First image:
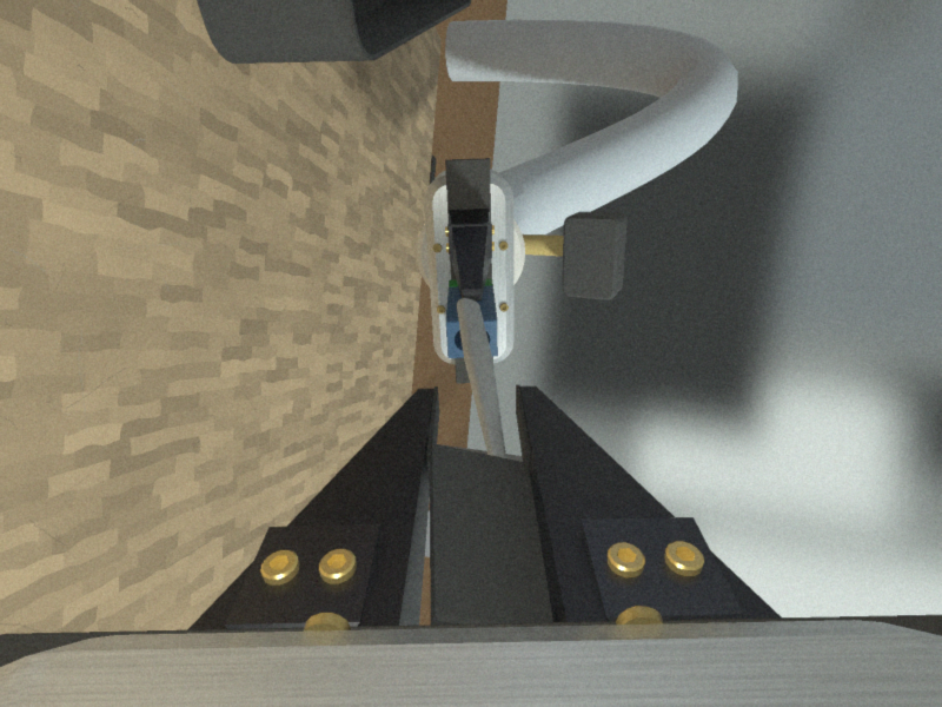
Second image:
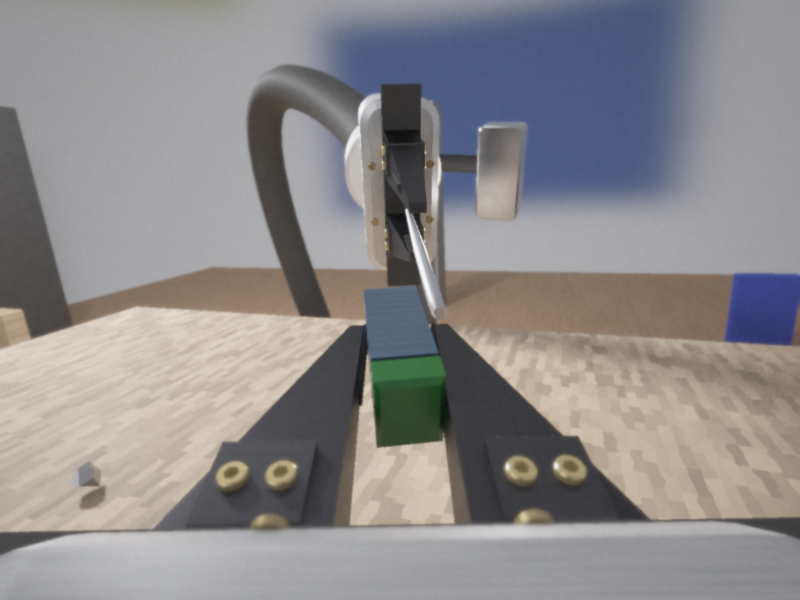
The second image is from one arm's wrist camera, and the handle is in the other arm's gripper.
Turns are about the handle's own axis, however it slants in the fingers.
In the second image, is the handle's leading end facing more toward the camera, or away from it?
Toward

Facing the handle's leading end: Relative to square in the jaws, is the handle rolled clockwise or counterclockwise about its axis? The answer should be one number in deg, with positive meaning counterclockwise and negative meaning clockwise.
19

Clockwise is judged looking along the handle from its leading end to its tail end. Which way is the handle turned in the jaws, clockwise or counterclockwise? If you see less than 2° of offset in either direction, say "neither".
Counterclockwise

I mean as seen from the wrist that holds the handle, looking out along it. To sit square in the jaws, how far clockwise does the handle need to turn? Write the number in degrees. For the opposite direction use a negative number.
-19
